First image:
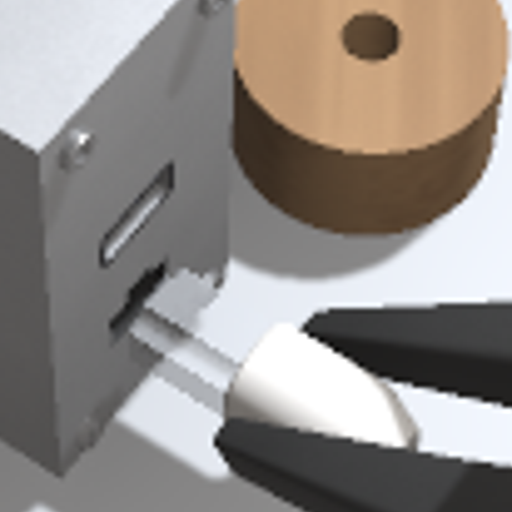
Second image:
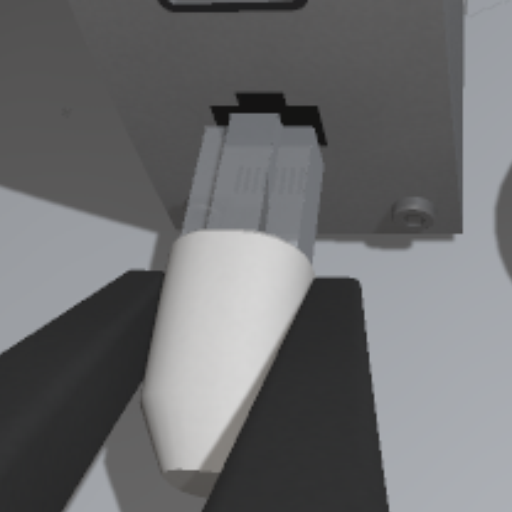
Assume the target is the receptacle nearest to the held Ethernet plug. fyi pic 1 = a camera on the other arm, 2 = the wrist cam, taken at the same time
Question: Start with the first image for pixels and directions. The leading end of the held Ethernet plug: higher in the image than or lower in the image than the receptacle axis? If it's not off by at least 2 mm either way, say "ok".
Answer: ok

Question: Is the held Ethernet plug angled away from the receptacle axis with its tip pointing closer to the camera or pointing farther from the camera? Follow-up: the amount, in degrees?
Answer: 0°

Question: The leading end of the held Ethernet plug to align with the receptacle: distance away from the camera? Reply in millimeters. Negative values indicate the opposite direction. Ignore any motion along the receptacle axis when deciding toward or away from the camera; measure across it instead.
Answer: 0.0
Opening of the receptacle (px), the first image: [139, 302]
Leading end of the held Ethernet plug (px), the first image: [154, 312]
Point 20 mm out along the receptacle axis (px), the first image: [269, 382]
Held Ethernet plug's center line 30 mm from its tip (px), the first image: [352, 433]
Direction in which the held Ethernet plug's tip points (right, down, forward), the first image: [-0.84, -0.47, 0.26]
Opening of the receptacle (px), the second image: [269, 126]
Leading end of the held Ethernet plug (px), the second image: [265, 144]
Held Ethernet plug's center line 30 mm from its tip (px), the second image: [224, 410]
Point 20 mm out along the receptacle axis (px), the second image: [240, 289]
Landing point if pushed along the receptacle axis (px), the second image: [269, 126]
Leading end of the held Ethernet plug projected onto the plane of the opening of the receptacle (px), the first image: [139, 302]
